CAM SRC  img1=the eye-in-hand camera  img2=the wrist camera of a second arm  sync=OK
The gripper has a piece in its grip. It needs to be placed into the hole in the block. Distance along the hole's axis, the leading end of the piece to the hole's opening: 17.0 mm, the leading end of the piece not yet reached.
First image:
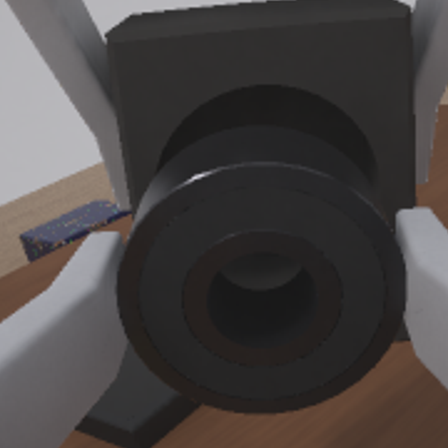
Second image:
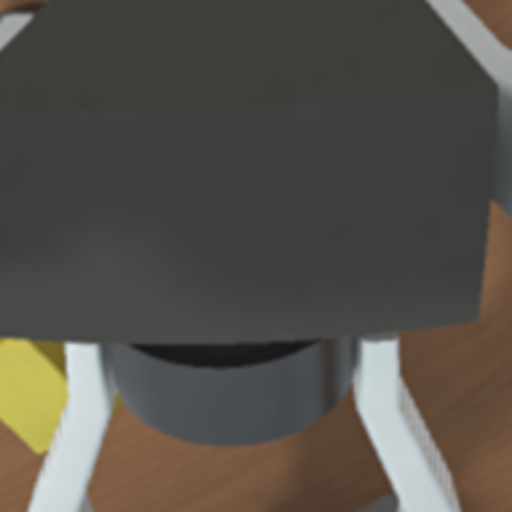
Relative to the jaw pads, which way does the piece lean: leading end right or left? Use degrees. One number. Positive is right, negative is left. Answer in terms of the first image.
-2
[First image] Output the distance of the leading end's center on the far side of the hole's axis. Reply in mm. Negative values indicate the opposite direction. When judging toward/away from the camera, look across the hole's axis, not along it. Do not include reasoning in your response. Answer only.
+2.7
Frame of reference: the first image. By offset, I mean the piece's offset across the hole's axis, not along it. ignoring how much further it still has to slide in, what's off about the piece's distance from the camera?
it's too far
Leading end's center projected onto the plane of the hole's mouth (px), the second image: [219, 198]
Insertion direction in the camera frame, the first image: [-0.02, -0.33, 0.94]
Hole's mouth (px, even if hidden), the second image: [232, 206]
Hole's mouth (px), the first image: [267, 196]
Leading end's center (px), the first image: [260, 248]
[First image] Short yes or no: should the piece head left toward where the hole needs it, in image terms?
No
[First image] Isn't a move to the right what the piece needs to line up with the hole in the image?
Yes
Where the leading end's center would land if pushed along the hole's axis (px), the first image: [258, 210]
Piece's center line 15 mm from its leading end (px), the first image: [261, 290]
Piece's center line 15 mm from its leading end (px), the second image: [233, 345]
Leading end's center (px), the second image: [227, 282]
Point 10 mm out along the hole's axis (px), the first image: [269, 216]
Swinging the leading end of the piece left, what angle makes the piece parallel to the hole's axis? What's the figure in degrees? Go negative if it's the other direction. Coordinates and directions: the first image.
0
